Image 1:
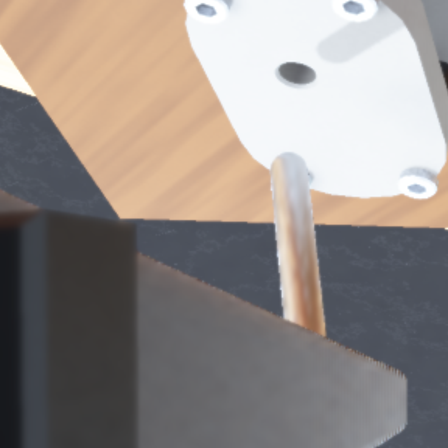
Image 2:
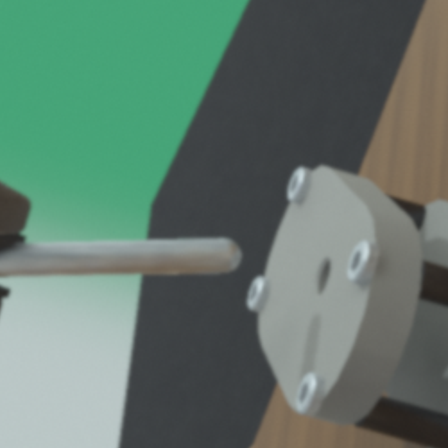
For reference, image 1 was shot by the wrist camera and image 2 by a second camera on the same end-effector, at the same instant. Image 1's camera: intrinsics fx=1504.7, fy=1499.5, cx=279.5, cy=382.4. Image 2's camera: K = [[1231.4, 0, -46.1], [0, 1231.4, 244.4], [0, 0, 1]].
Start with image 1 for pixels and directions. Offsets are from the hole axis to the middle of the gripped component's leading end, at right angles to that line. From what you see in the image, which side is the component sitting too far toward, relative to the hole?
The right
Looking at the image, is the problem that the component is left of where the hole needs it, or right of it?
It's right of it.
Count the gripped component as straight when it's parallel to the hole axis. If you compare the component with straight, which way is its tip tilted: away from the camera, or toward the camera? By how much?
Away from the camera, 9.8 degrees
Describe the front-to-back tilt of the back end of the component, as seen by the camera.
Leaning toward the camera
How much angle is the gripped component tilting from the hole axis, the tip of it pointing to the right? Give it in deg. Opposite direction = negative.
-14.2
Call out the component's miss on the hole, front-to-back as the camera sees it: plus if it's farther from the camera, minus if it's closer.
+1.1 mm
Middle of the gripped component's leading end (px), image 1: [287, 156]
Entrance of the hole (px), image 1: [296, 75]
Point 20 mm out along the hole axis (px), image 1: [267, 204]
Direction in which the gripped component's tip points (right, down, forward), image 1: [-0.08, -0.86, 0.51]
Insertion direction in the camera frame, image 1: [0.19, -0.90, 0.38]
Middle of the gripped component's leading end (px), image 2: [240, 255]
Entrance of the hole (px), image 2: [321, 277]
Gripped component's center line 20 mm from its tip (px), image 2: [100, 258]
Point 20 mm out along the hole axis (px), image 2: [186, 238]
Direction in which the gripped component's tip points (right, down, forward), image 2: [1.00, -0.02, -0.02]
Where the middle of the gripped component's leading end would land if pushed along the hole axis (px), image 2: [318, 277]
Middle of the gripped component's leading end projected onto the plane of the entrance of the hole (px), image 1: [303, 82]
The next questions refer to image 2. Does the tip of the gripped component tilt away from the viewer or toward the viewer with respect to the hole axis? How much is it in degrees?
0.7 degrees toward
